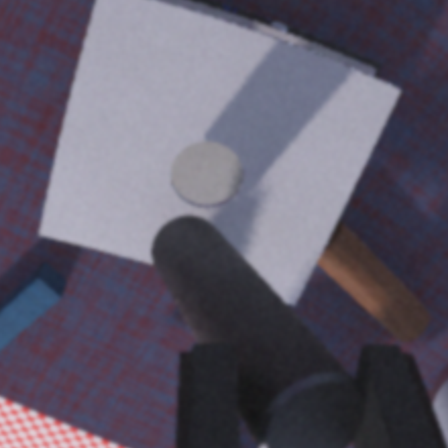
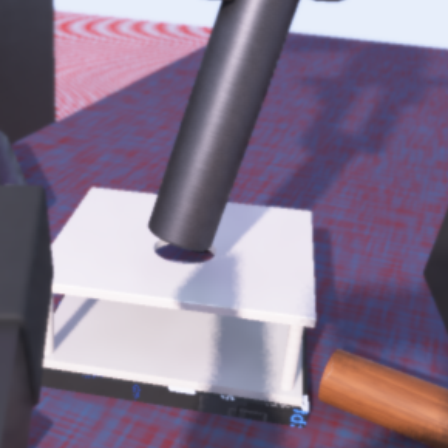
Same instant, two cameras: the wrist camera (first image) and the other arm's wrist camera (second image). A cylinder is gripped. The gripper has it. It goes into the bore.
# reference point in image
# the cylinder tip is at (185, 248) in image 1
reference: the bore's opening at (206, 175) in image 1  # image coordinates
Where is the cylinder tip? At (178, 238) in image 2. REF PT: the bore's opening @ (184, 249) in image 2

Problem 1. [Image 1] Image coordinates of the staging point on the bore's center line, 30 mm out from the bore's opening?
(207, 211)
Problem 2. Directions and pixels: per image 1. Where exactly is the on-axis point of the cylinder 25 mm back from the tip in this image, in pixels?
(206, 276)
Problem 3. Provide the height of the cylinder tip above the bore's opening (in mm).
14.9 mm
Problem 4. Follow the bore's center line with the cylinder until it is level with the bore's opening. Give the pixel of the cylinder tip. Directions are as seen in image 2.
(175, 274)
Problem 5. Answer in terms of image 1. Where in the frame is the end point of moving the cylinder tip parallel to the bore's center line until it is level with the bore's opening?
(186, 228)
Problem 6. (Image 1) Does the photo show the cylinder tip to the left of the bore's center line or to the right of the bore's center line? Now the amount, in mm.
Left, 6.5 mm
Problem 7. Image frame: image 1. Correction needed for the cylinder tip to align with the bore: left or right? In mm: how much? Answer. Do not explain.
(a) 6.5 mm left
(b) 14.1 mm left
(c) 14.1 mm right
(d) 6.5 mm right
d
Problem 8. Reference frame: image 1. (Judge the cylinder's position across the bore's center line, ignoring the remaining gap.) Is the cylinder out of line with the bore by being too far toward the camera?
No
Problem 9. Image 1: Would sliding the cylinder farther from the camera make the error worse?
Yes
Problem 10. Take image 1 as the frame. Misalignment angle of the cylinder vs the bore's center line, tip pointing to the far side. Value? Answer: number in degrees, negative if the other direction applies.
7
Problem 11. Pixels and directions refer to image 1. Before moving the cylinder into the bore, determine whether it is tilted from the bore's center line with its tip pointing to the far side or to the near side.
Far side
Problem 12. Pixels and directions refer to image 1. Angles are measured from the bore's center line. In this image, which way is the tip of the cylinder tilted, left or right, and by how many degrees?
Left, 16 degrees
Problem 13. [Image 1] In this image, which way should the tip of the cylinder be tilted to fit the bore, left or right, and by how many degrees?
Right, 16 degrees
